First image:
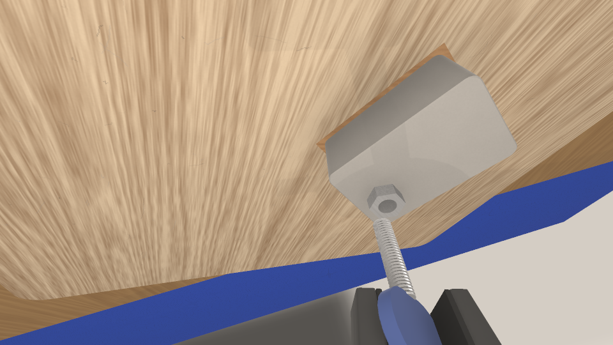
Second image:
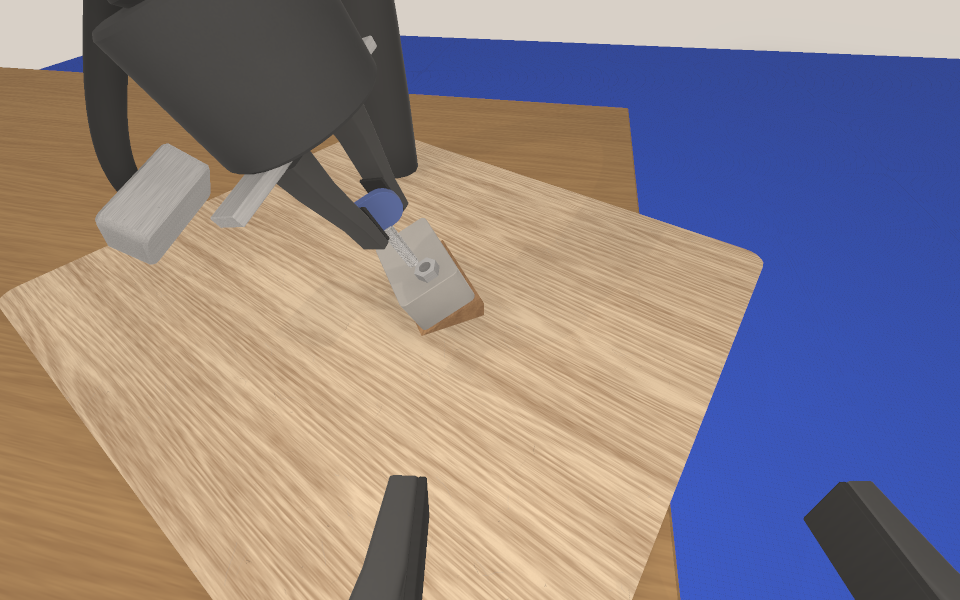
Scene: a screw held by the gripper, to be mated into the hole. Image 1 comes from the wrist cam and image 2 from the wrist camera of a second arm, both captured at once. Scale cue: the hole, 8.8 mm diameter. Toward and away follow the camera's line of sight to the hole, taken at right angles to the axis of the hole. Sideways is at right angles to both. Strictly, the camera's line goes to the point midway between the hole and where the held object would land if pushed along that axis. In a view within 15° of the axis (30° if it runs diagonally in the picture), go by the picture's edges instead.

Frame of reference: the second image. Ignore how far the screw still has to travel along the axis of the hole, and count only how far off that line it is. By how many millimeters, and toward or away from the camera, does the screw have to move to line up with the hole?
3.3 mm away from the camera.
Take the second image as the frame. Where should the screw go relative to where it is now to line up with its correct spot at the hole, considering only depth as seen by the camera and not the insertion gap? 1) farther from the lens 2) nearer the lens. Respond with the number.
1
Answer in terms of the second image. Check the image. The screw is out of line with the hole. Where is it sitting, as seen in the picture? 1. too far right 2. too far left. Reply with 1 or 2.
2
